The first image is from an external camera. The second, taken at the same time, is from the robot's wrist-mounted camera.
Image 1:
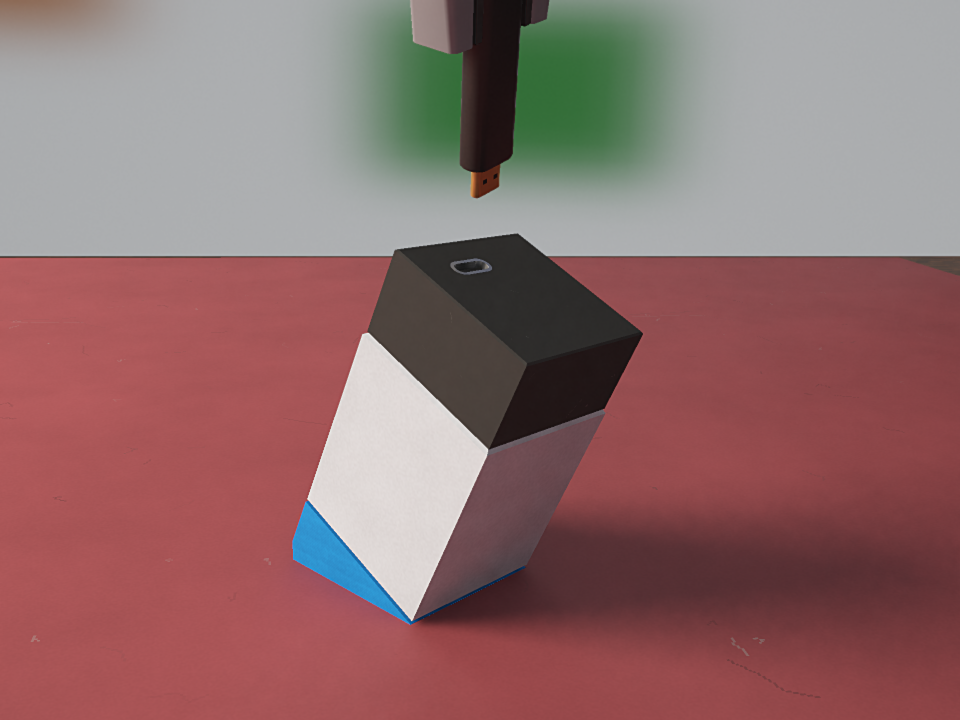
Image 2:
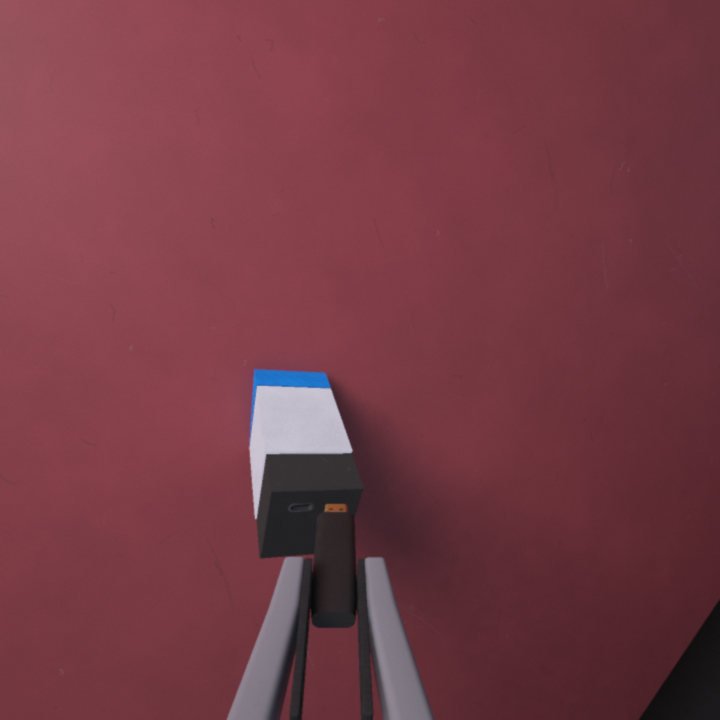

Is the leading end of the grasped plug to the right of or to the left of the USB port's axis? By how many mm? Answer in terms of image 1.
Left, 3.0 mm
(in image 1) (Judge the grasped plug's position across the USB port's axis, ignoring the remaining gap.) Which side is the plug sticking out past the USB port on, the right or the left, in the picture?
left
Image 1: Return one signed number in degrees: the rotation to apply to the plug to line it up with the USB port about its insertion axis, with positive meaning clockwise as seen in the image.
9
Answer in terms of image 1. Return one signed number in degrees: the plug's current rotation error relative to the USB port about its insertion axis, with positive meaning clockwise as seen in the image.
-9
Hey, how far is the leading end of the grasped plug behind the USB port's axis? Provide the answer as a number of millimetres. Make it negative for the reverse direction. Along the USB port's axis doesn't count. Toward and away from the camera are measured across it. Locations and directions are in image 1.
+14.7
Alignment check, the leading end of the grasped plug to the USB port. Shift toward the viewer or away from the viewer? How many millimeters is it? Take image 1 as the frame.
Toward, 14.7 mm
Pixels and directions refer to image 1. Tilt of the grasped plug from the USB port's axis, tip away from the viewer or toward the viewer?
Away
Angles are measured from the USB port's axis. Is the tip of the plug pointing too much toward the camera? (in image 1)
No
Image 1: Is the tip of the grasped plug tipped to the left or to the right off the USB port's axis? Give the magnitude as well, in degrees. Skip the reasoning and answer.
Right, 16 degrees
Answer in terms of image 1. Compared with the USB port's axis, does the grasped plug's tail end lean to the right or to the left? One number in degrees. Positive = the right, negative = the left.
-16
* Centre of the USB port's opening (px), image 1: (471, 266)
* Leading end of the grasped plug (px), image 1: (484, 191)
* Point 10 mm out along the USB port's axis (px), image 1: (487, 224)
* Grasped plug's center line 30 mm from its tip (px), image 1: (491, 51)
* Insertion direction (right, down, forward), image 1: [-0.33, 0.79, 0.52]
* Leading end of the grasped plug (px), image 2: (336, 506)
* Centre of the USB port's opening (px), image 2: (301, 507)
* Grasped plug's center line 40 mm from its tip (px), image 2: (334, 594)
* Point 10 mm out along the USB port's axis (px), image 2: (305, 528)
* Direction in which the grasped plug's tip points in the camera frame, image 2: [-0.03, -0.35, 0.94]
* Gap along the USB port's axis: 10.4 mm
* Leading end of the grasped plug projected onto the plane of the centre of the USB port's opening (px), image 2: (330, 485)
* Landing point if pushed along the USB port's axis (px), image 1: (469, 233)
